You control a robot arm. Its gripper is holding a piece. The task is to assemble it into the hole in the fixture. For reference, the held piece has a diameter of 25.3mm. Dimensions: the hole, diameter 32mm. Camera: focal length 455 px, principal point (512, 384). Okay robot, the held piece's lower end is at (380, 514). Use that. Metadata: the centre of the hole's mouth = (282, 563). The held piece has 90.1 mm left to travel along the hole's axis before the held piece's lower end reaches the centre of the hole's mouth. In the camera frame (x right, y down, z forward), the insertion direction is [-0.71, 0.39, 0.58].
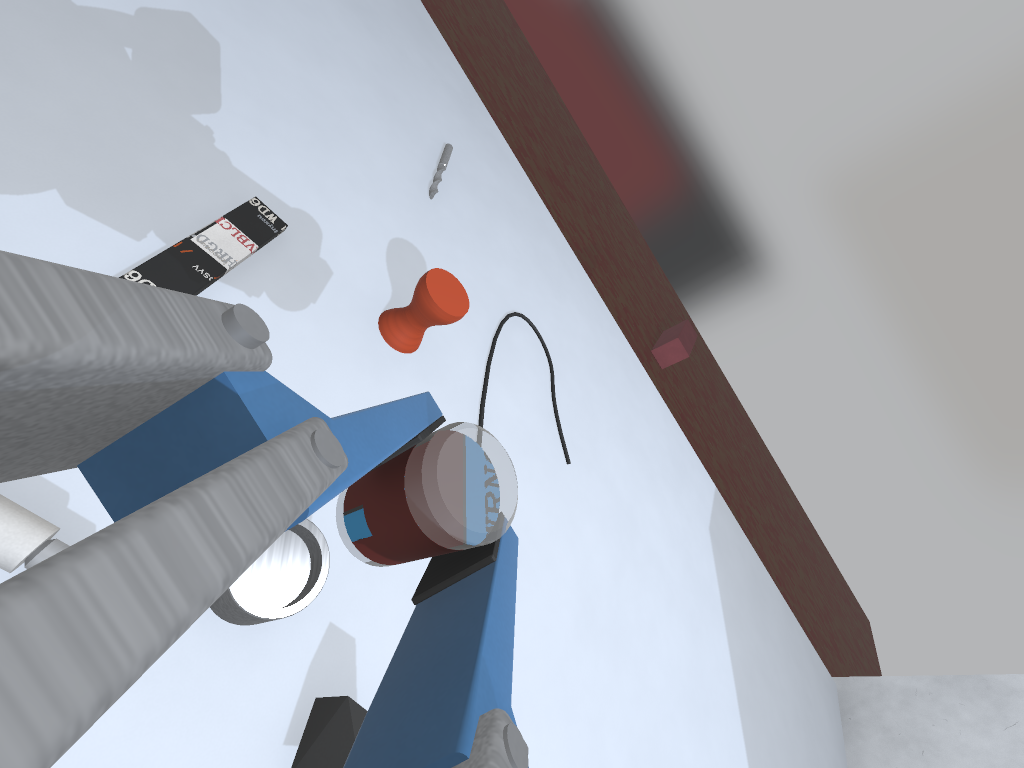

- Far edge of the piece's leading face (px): (413, 501)
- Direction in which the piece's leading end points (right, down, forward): [-0.69, 0.37, 0.62]
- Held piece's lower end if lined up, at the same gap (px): (419, 510)
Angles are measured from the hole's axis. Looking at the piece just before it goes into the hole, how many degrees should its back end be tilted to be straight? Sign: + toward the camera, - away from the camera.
-3°
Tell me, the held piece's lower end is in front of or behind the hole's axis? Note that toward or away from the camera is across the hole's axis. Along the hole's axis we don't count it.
In front
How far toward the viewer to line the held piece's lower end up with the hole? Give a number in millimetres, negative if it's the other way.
-11.9
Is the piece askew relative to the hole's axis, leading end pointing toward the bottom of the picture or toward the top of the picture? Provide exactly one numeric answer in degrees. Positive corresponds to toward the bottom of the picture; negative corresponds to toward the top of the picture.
-1
